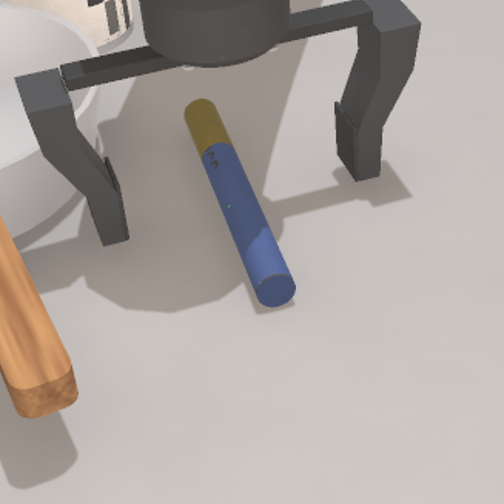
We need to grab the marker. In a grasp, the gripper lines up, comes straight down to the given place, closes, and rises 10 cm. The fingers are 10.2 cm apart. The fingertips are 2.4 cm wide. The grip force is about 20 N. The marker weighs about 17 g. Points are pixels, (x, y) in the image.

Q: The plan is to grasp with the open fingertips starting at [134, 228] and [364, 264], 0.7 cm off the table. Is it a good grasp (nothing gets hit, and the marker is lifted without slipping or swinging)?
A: Yes.
